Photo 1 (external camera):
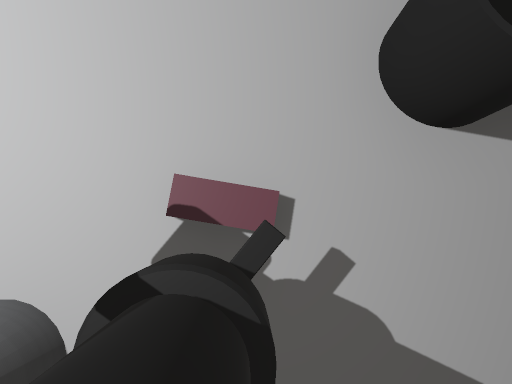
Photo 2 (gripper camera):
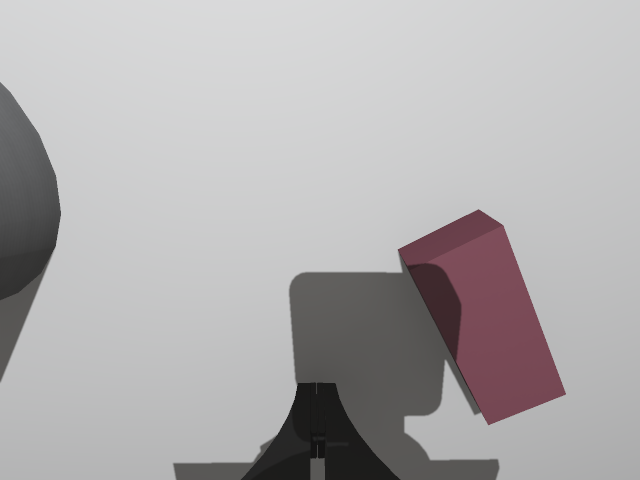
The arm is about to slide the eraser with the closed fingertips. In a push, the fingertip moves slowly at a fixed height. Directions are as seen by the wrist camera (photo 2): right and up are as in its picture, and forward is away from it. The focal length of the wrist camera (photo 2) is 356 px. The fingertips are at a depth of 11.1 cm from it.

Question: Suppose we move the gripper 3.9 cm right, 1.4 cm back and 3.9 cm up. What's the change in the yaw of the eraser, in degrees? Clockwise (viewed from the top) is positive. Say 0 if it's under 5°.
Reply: 32

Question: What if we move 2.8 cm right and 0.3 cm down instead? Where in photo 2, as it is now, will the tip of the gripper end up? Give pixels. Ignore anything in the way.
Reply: [405, 404]

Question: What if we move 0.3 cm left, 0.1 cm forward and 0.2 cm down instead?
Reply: [306, 399]

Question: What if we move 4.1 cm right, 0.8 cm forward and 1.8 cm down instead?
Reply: [439, 437]
